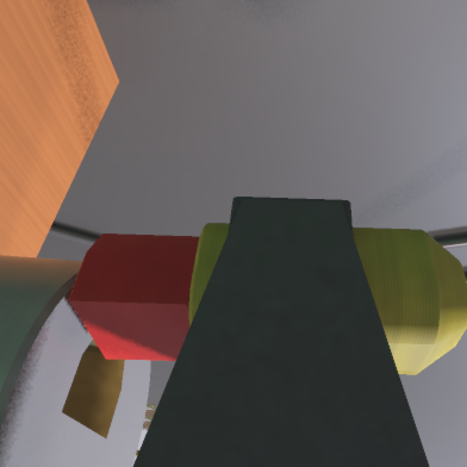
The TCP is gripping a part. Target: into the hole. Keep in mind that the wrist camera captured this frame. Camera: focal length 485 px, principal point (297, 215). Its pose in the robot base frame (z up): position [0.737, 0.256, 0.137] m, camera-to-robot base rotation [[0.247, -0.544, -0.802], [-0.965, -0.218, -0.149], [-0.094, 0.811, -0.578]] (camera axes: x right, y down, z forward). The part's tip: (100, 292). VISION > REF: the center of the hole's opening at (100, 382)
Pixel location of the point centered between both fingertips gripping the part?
(289, 260)

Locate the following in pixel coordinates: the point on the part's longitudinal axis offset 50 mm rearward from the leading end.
(411, 302)

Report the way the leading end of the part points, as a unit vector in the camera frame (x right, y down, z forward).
[-1.00, -0.03, -0.01]

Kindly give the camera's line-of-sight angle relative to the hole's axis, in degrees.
66°

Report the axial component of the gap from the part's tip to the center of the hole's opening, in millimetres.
2.5 mm

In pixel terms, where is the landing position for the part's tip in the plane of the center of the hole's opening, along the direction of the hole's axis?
(85, 291)

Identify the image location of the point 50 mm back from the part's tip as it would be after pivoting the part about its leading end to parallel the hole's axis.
(417, 316)

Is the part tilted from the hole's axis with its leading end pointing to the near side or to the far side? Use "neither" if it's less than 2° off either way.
near side

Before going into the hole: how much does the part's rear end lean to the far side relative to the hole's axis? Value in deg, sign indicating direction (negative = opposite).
+5

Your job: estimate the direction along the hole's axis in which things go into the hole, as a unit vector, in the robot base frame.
[-0.27, 0.96, 0.00]

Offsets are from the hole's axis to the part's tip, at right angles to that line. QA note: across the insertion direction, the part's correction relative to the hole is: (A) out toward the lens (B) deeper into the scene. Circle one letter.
B

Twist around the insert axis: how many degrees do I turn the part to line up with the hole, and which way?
5°, counterclockwise

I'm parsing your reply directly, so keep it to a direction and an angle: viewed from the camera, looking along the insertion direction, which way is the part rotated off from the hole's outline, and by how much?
clockwise 5°

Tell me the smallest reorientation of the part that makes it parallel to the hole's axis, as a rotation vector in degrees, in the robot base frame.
[-4, -1, 3]

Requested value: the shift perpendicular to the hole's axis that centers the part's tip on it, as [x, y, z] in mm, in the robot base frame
[-15.1, -4.3, 9.7]
